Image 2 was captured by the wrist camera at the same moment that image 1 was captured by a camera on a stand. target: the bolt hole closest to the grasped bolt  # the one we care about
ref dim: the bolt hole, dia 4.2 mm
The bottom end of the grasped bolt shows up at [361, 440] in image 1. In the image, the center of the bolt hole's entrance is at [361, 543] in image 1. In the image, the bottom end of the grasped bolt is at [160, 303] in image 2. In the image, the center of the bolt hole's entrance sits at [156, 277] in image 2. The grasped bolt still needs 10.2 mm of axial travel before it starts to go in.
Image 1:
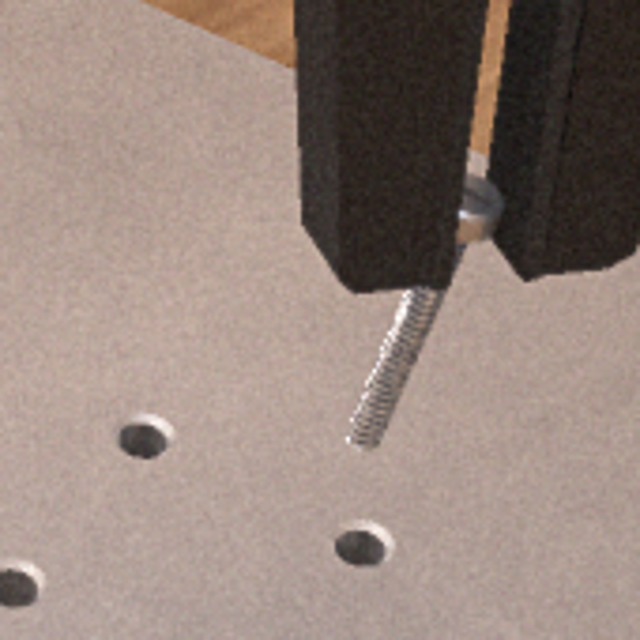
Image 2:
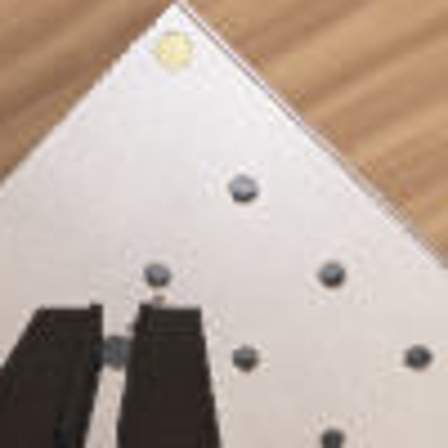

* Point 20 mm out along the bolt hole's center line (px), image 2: [144, 309]
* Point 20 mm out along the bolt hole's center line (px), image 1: [409, 363]
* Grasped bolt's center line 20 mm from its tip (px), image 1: [447, 243]
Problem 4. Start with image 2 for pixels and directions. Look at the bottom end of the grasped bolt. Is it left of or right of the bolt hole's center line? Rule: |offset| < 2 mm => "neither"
neither
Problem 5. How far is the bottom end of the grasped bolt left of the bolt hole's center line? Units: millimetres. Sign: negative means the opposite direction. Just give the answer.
-1
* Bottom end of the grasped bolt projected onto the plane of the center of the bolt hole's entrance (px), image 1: [338, 530]
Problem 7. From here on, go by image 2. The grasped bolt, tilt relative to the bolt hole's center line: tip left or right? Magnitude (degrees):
Right, 9°
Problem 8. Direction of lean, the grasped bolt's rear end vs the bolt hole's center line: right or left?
Left
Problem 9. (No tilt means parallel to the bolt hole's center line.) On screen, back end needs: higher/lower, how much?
Higher, 2°
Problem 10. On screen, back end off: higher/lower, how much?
Lower, 2°
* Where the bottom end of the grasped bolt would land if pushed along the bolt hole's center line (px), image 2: [165, 287]
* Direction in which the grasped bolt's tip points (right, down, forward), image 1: [-0.18, 0.62, 0.76]
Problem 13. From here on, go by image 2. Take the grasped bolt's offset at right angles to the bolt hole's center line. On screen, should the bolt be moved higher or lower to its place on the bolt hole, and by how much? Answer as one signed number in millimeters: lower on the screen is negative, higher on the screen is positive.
+2 mm
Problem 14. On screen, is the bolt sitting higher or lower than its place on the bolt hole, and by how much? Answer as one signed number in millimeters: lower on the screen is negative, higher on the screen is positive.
-2 mm
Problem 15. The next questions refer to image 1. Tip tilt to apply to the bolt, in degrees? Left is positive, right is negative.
-7°
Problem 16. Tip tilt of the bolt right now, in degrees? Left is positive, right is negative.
+7°
